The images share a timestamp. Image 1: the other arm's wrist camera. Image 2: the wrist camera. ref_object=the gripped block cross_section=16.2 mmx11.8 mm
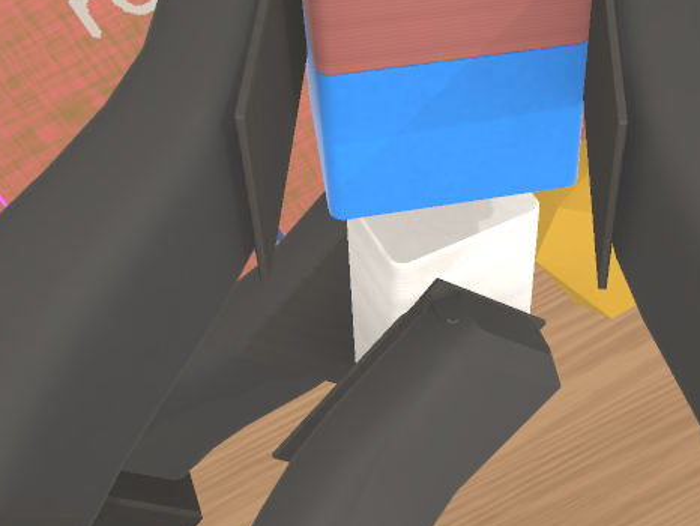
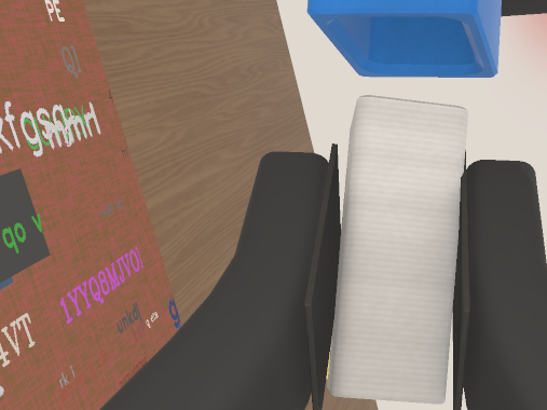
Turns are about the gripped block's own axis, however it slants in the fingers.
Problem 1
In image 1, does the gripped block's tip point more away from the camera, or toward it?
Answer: Toward
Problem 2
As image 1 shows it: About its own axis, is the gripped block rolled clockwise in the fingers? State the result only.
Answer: No
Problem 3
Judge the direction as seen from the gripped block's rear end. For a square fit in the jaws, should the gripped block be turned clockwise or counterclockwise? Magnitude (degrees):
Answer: Counterclockwise, 7°
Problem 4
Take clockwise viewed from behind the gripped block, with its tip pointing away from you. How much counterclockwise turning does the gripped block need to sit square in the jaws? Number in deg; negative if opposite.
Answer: 7
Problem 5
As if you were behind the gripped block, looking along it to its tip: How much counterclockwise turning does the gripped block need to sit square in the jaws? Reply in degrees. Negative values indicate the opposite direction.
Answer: 7
